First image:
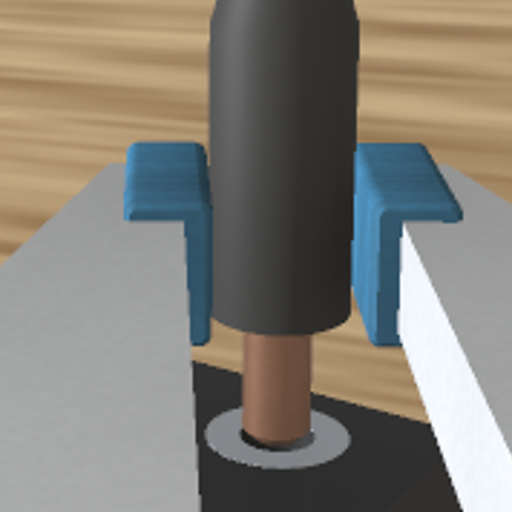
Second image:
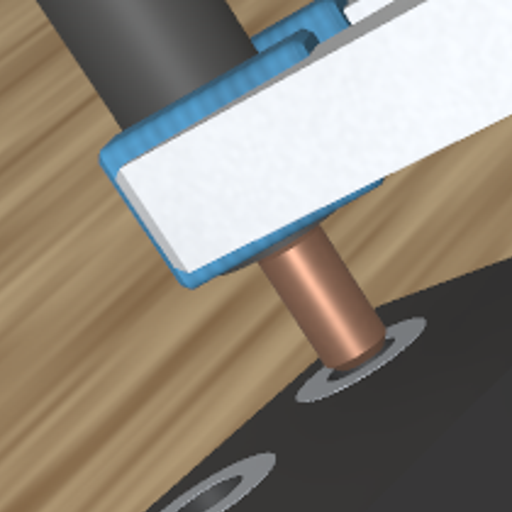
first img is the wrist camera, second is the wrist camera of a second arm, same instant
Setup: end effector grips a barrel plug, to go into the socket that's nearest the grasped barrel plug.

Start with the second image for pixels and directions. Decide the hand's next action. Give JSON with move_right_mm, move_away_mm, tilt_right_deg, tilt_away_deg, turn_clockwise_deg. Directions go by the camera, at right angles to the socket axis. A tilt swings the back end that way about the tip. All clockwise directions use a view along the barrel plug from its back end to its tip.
{"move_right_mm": -0.2, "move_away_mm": 0.2, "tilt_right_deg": 0, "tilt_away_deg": 0, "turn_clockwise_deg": 0}
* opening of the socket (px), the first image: (277,435)
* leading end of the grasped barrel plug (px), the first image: (275,434)
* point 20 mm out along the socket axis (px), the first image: (282,202)
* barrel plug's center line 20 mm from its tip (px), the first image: (280,201)
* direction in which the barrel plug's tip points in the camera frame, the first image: [0.01, 0.97, 0.25]
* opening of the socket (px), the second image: (361,359)
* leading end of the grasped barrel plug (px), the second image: (362,357)
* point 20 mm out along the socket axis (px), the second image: (212,132)
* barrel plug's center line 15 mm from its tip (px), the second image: (252,188)
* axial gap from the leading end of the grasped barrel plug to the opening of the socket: 0.2 mm
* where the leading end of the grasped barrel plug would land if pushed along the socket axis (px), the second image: (363,359)
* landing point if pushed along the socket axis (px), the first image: (275,436)
